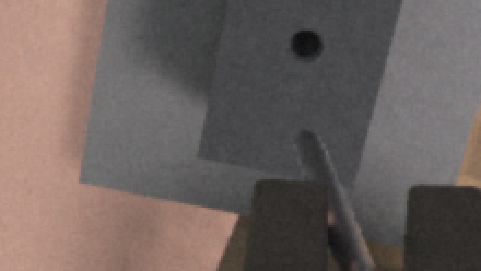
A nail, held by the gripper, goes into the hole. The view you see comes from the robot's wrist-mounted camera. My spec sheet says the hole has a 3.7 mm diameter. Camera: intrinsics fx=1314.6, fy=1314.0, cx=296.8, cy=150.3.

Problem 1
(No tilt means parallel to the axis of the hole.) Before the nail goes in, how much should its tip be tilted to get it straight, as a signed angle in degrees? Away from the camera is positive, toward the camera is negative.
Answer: -4°

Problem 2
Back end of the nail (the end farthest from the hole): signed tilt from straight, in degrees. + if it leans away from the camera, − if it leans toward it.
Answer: -4°

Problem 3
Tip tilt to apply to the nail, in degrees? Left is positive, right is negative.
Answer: -9°

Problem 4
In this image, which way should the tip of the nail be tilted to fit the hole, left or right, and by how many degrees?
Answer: Right, 9 degrees

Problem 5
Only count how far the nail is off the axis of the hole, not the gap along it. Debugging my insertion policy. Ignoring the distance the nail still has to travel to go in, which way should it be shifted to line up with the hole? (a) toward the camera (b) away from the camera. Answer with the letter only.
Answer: a
